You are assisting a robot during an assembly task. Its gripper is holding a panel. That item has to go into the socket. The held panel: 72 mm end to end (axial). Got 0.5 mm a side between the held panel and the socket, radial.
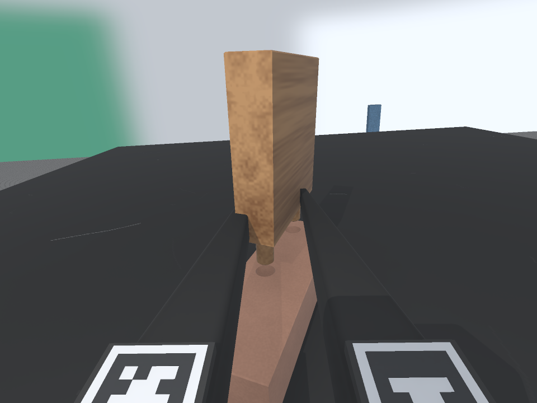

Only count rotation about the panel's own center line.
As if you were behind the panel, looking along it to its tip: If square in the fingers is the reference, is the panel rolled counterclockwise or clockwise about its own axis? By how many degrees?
clockwise, 21°
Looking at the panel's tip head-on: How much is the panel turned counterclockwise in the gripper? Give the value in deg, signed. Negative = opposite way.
21
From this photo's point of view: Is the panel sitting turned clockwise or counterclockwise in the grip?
clockwise
